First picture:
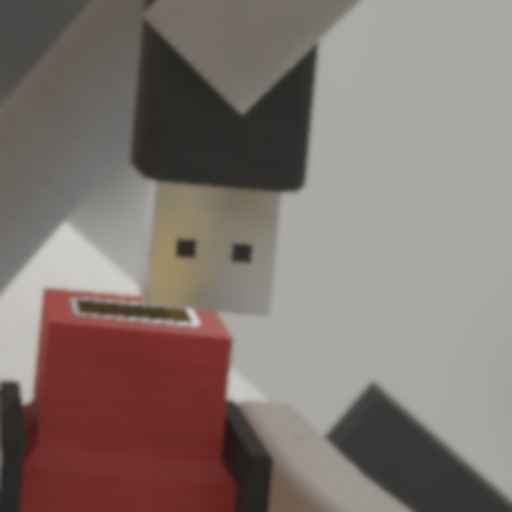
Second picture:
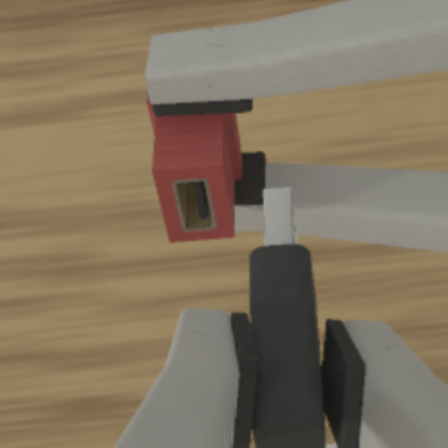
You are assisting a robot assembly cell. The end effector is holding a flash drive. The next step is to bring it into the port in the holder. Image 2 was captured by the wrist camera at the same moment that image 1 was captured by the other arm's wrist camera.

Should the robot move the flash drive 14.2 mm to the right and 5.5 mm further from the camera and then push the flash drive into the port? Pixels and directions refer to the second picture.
No. That move goes the wrong way. Shift the flash drive 14.2 mm to the left and 5.5 mm further from the camera. Then push it straight in.
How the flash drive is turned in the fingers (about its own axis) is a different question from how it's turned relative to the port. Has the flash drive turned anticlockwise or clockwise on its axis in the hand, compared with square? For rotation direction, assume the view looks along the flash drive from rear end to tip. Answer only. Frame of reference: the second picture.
Anticlockwise
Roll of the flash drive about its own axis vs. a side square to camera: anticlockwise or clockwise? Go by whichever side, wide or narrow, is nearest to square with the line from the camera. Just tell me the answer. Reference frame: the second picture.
Anticlockwise
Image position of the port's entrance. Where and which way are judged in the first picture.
(133, 311)
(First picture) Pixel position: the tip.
(203, 304)
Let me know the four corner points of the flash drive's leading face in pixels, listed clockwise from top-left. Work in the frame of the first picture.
(137, 292), (259, 302), (271, 316), (144, 306)
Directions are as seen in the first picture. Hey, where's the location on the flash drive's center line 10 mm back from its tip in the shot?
(213, 200)
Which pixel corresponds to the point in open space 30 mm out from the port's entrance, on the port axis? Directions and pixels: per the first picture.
(162, 36)
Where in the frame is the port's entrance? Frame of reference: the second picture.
(194, 205)
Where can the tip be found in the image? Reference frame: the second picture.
(280, 210)
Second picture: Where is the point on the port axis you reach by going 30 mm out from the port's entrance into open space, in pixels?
(191, 369)
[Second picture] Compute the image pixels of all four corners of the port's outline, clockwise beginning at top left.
(175, 182), (204, 180), (213, 227), (185, 229)
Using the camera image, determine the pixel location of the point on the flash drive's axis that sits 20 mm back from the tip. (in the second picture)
(285, 321)
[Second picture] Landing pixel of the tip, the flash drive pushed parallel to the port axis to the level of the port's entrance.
(278, 182)
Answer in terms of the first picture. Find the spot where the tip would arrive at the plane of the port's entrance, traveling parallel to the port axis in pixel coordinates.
(196, 365)
